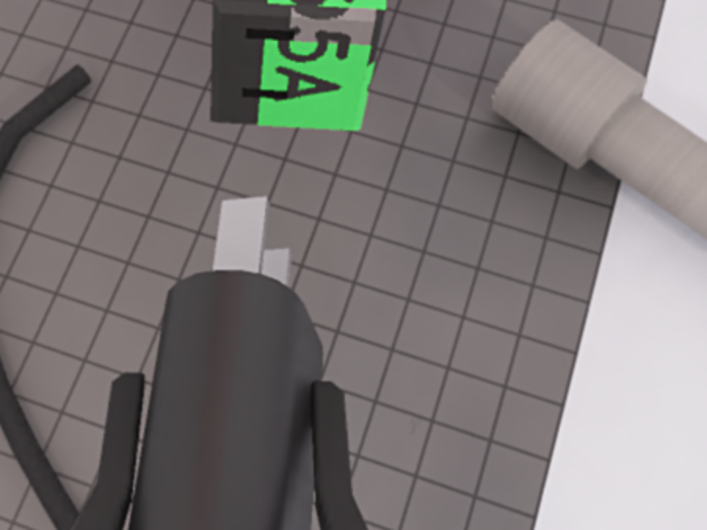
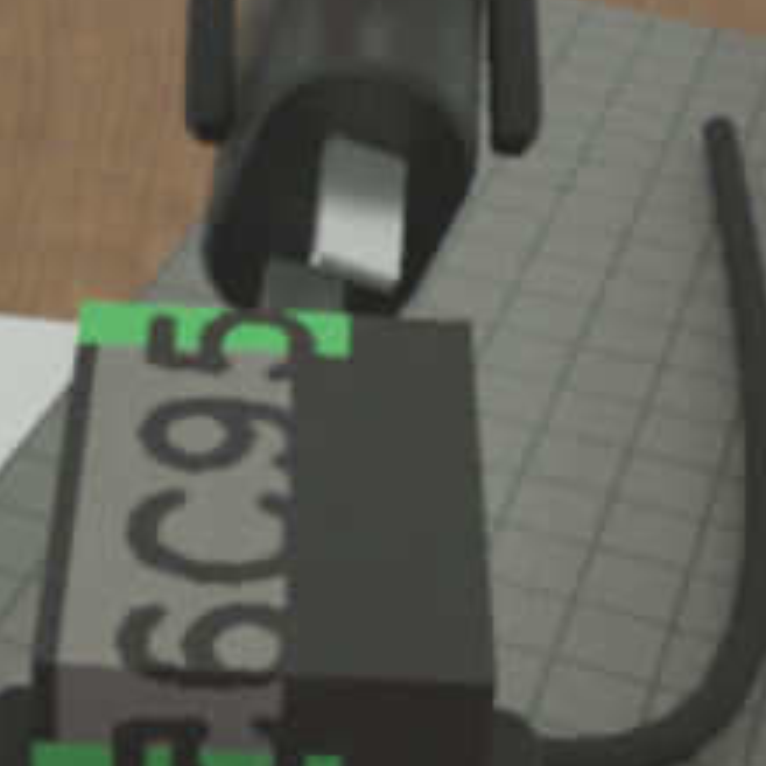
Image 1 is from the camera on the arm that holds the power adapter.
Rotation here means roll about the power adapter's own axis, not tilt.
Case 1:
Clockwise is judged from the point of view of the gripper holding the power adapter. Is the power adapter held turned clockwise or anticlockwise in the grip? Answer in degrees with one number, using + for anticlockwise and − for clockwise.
18
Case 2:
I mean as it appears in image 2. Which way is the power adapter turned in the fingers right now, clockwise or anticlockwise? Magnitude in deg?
Clockwise, 18°
